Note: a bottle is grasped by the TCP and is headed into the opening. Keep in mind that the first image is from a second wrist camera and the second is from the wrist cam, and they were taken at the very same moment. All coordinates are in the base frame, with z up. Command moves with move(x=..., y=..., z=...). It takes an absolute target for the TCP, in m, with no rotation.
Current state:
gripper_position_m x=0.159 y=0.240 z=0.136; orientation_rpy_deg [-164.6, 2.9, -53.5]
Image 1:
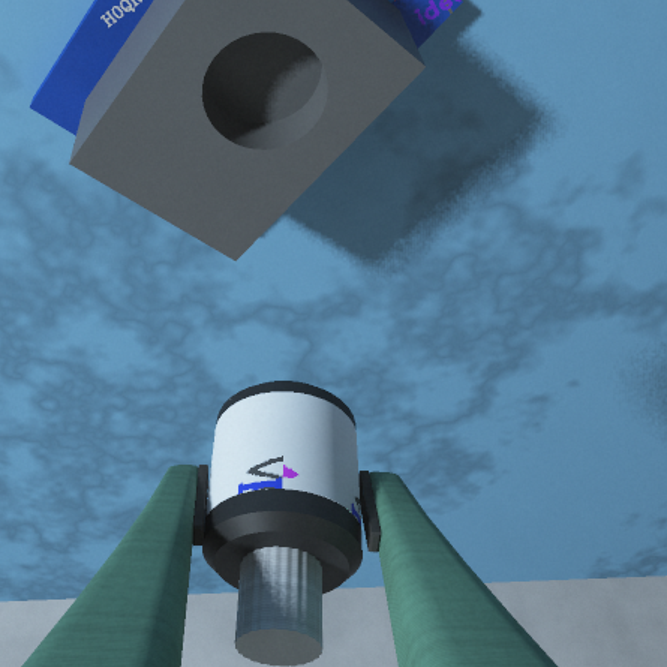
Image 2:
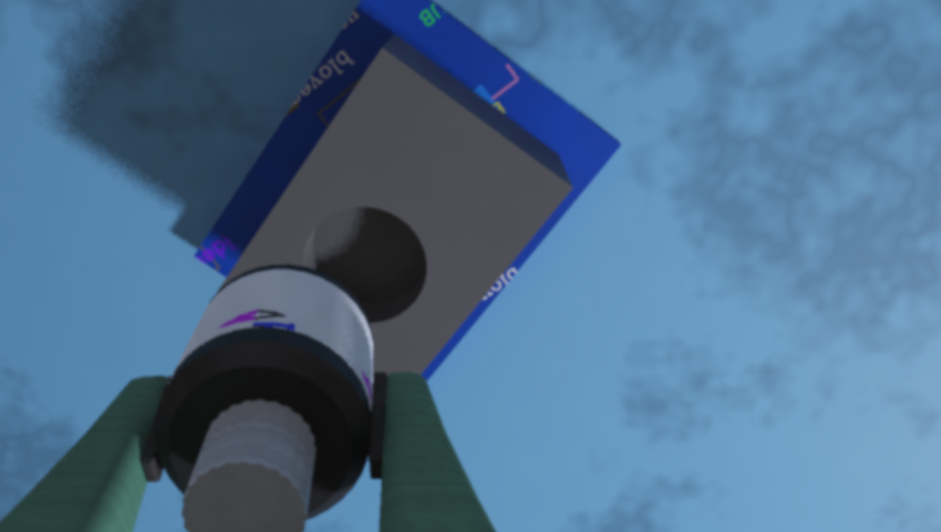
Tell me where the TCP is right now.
x=0.159 y=0.240 z=0.136

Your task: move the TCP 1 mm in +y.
move(x=0.159, y=0.241, z=0.136)
